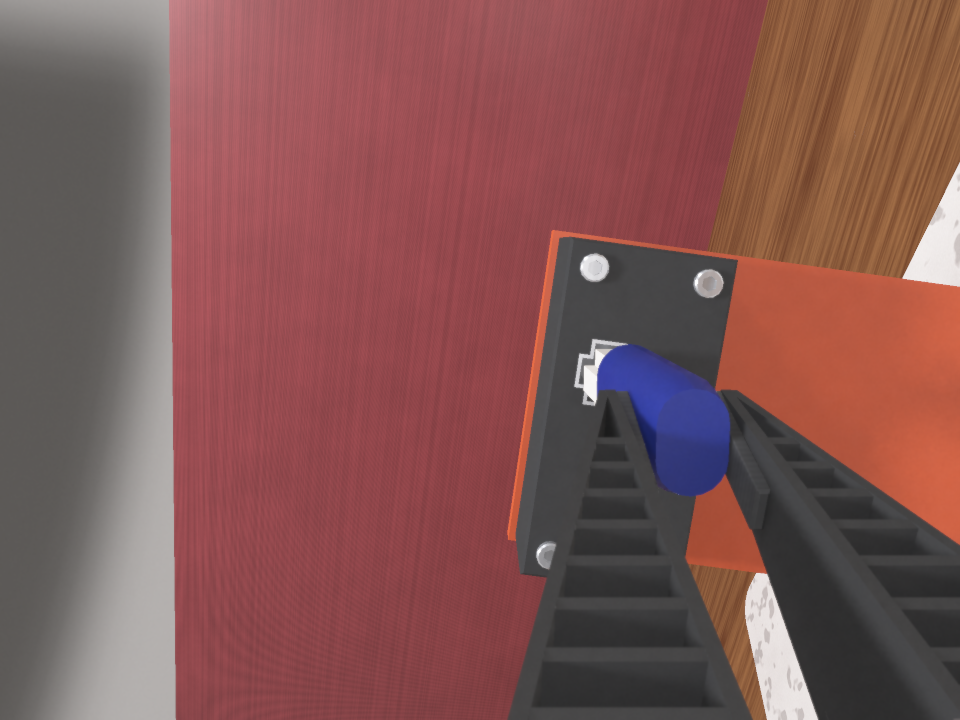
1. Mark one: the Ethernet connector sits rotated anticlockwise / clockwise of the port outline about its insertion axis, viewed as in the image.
anticlockwise

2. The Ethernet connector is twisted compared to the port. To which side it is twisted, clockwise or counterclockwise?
Counterclockwise

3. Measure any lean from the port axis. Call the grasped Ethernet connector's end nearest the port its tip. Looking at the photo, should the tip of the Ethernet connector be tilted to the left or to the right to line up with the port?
To the right.

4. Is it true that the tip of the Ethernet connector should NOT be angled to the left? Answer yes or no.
yes
